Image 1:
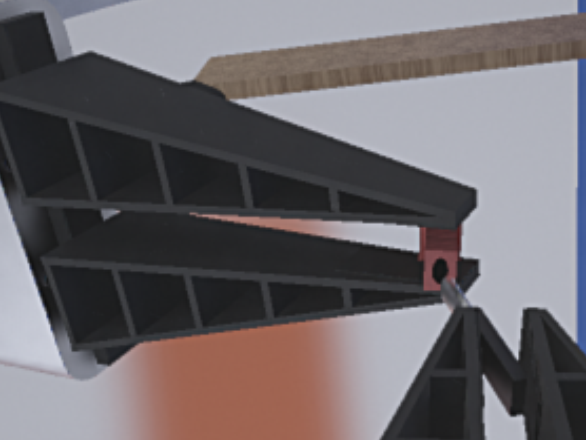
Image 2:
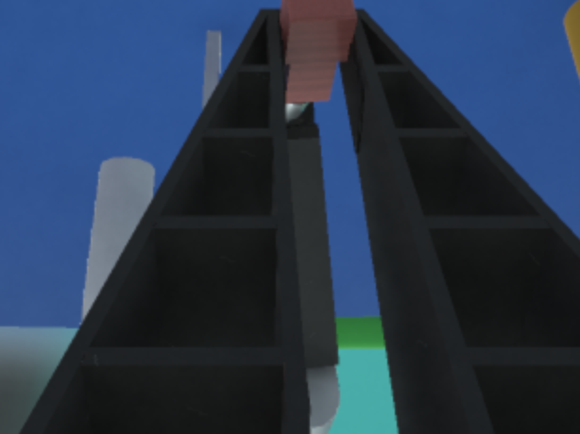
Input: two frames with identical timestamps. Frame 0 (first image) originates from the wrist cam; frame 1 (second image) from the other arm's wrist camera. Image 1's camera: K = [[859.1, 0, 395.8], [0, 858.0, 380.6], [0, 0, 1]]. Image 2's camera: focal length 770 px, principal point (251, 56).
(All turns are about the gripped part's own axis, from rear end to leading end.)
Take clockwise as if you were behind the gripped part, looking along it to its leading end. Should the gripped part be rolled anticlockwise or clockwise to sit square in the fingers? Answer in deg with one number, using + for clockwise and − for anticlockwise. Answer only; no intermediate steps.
0

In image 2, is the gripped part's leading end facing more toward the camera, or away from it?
toward
